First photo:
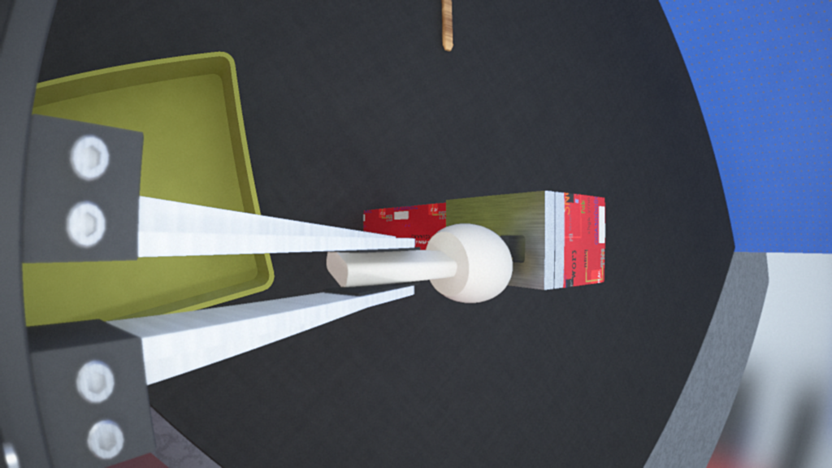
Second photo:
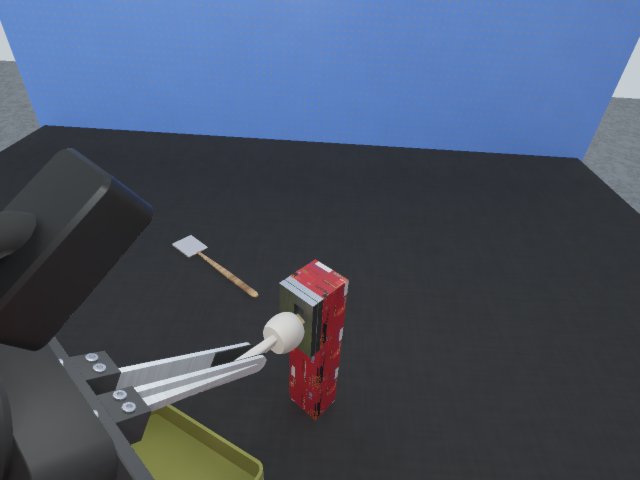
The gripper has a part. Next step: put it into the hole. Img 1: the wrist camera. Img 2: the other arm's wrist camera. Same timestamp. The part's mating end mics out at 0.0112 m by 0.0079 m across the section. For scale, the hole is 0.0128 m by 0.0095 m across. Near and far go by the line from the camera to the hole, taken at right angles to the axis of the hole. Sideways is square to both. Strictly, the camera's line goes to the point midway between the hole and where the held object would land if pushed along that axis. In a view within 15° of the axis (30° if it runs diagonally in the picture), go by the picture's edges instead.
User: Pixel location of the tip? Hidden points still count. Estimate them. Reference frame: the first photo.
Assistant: [499, 261]
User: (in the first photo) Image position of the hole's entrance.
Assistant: [511, 248]
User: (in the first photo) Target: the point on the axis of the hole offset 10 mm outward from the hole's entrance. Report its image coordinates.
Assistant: [491, 249]
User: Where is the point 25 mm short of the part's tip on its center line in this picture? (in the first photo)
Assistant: [443, 263]
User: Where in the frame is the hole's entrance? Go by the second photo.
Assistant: [298, 312]
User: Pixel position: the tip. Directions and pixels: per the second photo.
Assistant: [299, 321]
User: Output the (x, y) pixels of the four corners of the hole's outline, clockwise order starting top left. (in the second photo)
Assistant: [293, 302], [303, 309], [303, 322], [293, 315]
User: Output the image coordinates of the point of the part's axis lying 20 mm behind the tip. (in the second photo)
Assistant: [277, 337]
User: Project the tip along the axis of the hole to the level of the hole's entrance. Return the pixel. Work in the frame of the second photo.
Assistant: [303, 318]
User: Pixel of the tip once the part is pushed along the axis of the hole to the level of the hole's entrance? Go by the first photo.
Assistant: [506, 261]
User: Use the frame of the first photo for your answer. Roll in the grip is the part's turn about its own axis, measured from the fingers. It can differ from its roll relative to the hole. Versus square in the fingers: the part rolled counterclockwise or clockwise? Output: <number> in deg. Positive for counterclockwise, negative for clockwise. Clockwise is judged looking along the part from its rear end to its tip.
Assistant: -22
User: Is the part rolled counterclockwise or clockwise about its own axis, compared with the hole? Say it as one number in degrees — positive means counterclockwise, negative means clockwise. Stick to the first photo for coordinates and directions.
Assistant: -22
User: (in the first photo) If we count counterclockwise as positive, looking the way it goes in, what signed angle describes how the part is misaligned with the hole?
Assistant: -22°
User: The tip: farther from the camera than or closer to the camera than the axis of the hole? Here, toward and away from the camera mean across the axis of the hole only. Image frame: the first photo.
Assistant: Farther
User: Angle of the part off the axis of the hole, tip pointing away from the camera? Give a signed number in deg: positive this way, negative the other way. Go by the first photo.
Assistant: +1
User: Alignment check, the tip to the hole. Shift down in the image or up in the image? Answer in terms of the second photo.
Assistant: Up
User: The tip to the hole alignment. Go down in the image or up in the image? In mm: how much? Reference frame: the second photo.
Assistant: 5.1 mm up
